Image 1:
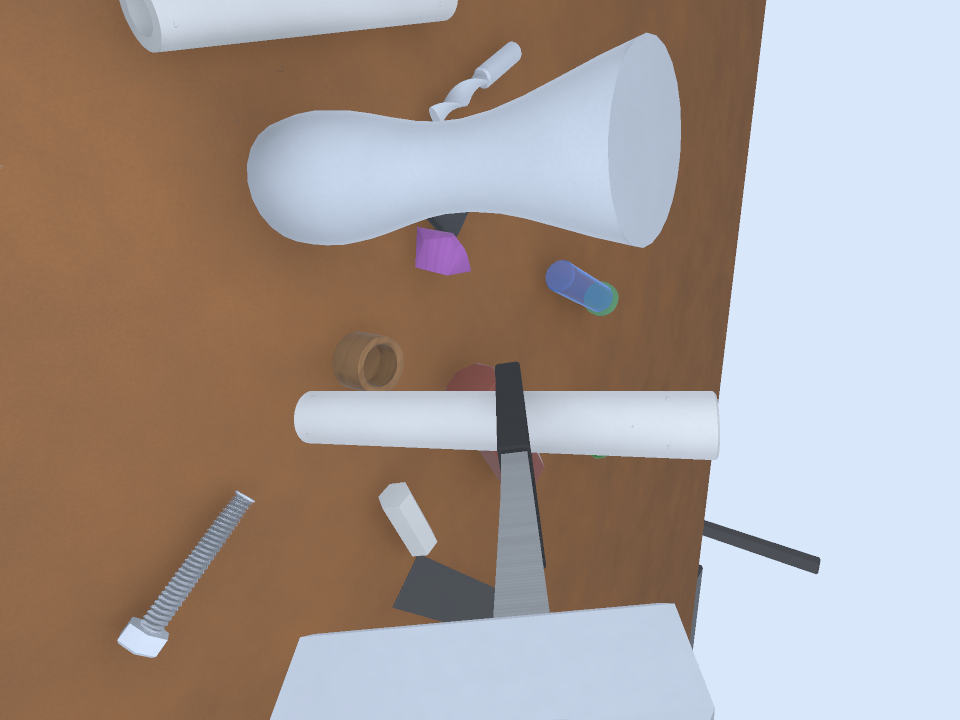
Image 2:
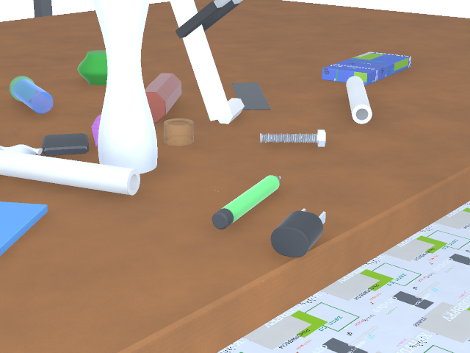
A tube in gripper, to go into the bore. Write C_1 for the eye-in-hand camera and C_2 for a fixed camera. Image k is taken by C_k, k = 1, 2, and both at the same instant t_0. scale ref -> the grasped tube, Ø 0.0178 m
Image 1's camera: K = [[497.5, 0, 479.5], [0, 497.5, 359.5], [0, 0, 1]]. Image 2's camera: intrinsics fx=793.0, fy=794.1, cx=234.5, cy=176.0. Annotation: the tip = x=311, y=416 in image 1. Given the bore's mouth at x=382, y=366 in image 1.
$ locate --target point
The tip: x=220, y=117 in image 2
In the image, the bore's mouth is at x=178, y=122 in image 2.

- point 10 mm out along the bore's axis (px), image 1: x=399, y=370
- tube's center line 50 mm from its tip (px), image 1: x=446, y=419
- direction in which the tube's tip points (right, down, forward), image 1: [-0.95, 0.02, 0.33]
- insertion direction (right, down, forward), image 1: [-0.79, -0.15, 0.60]
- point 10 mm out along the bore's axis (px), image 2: x=178, y=110
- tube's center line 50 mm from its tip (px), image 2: x=200, y=57
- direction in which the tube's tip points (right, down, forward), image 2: [0.31, 0.94, 0.16]
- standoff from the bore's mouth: 9.7 mm
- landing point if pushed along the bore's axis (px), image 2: x=220, y=129
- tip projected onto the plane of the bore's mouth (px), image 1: x=295, y=410
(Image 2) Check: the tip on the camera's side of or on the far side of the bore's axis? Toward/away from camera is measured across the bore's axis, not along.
camera's side
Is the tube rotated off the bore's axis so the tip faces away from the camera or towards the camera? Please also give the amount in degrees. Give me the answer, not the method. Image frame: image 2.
towards, 10°
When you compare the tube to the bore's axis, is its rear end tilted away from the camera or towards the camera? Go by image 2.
away
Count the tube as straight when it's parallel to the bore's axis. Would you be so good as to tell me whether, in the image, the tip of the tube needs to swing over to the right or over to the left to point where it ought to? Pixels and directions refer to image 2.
It needs to swing 18° over to the left.
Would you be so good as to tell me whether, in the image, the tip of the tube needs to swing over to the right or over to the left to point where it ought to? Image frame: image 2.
It needs to swing 18° over to the left.
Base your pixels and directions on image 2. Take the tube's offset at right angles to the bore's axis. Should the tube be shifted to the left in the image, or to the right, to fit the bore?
It should be shifted to the left.
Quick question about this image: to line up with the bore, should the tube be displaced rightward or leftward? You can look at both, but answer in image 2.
It should be displaced leftward.
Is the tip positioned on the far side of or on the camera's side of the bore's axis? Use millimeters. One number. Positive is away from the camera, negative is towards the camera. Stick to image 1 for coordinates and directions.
-32.6
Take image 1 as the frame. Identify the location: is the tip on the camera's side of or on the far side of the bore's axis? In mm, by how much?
camera's side, 32.6 mm
